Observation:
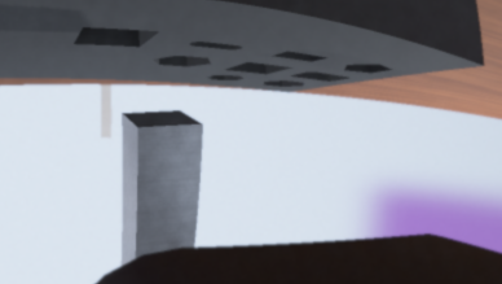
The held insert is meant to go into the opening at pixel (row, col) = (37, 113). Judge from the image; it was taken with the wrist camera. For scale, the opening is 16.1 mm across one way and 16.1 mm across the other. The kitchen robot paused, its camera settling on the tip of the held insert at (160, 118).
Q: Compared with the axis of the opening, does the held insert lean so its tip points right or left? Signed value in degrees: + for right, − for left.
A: -1

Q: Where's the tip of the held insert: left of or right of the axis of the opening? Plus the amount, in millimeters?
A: right, 10 mm

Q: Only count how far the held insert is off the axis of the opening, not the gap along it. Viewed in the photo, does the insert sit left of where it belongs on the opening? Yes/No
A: No

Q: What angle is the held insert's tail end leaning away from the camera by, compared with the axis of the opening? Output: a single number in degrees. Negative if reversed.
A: 16

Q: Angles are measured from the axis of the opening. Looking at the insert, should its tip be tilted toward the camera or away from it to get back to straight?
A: away

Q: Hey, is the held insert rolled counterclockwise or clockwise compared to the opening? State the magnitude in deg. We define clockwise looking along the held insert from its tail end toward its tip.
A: 0 degrees

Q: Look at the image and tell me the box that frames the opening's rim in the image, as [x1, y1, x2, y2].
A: [73, 27, 159, 47]

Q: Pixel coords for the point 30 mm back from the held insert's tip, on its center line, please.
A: (156, 242)

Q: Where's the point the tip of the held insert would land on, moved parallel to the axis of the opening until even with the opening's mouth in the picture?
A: (159, 37)
